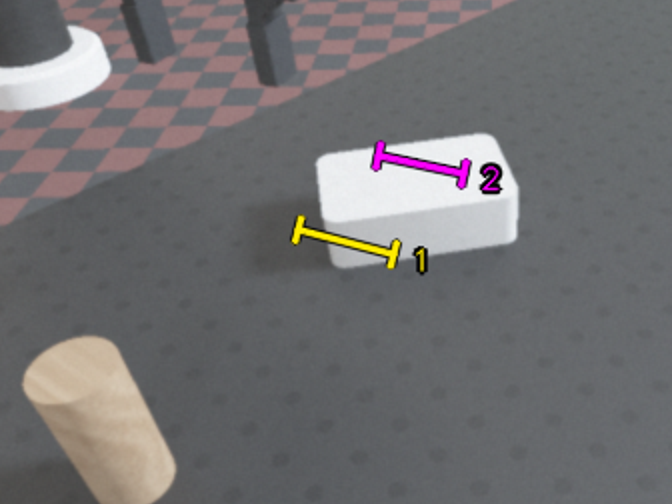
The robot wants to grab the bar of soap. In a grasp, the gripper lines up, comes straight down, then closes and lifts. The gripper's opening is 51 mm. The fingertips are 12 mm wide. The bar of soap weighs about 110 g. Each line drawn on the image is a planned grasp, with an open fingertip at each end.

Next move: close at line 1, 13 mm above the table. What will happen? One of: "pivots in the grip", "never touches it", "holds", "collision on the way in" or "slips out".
slips out
